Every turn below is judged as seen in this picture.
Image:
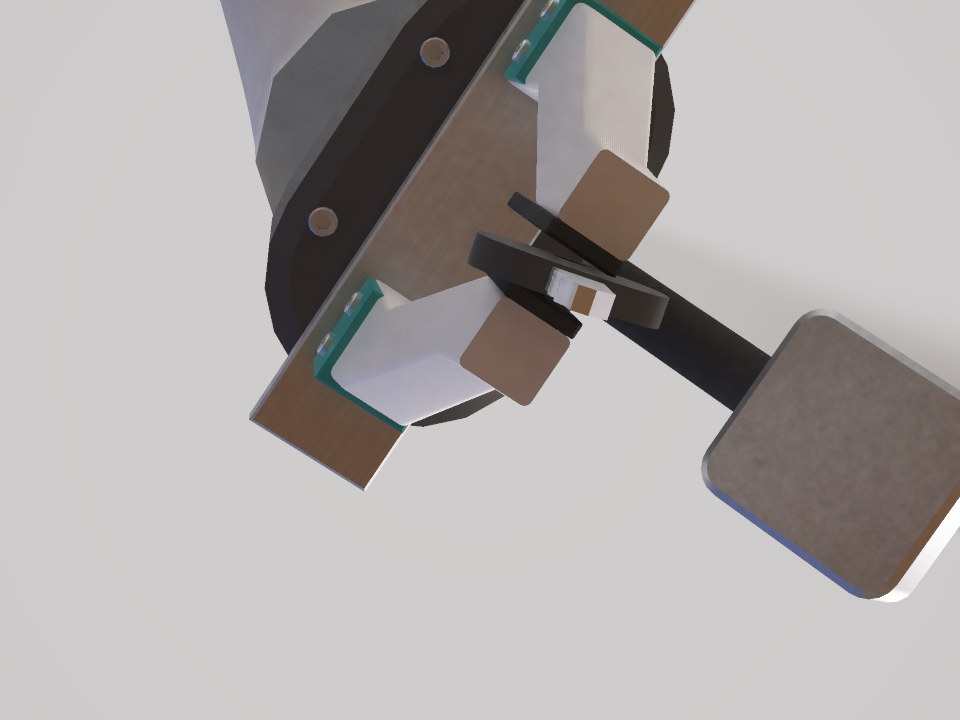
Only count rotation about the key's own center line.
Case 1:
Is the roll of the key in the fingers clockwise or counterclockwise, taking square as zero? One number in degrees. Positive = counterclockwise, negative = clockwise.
15

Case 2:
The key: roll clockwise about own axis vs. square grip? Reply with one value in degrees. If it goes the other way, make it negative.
-15

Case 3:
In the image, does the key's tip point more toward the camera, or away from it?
toward
